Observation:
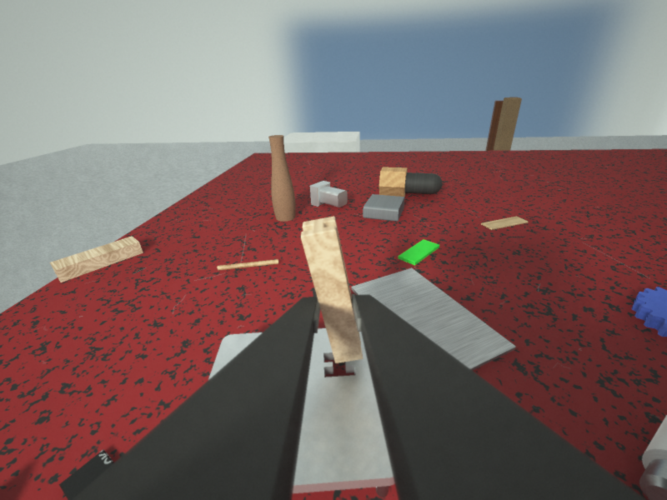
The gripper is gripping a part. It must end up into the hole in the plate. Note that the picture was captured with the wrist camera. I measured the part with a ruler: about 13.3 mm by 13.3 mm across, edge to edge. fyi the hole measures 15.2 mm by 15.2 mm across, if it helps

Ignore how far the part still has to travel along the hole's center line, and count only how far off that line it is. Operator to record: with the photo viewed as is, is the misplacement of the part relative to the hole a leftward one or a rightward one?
Rightward
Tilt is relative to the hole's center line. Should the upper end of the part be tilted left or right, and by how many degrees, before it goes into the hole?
Right, 8.9 degrees
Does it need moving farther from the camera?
No.
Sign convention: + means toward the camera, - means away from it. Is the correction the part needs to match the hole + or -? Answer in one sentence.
The correction is +.
